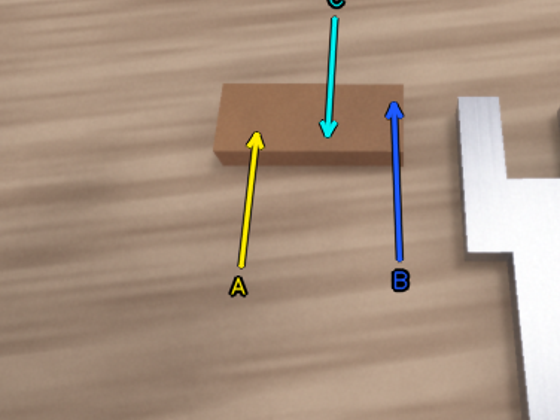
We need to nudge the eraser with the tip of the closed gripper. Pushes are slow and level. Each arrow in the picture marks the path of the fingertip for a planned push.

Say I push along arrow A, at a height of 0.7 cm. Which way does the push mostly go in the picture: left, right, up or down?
up

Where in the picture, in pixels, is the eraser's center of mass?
[313, 124]

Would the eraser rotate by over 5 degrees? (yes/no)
yes
